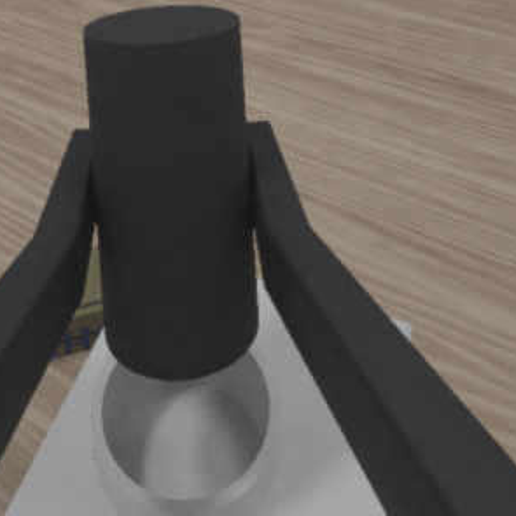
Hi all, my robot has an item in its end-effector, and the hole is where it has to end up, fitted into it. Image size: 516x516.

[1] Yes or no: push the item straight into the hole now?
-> No. Swing the item's tail end 14.8° toward the camera, pivoting on its tip. Then guide it straight in.

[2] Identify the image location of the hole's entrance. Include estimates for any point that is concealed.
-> [185, 400]

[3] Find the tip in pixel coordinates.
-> [181, 320]

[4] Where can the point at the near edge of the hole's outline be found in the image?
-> [190, 499]

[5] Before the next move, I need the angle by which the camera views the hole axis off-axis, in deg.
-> 35.2°

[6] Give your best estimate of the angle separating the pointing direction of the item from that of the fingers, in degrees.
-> 99.7°

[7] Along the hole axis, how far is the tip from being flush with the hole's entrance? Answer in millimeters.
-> 20 mm

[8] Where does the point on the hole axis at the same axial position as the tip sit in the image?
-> [182, 320]

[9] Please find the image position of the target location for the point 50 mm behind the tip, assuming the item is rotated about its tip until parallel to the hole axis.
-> [171, 81]

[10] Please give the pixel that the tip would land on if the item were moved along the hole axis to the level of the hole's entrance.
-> [185, 399]
